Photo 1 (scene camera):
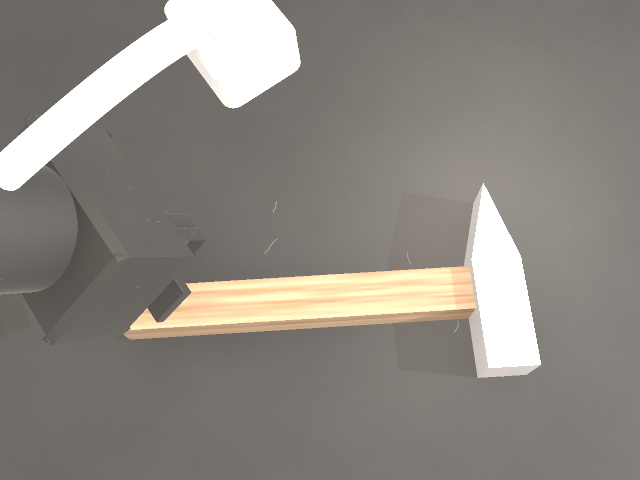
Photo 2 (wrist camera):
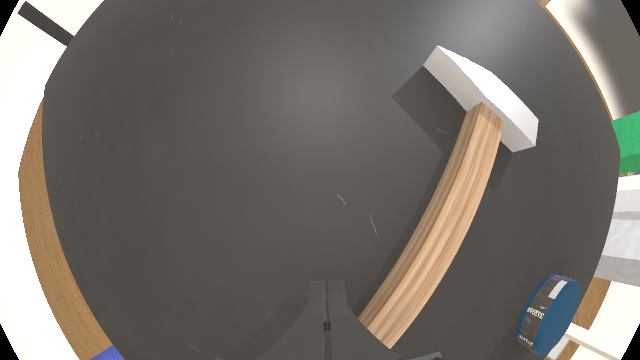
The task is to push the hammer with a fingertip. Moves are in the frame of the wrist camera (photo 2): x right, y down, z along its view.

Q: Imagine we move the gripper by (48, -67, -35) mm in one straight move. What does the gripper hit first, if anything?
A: Nothing
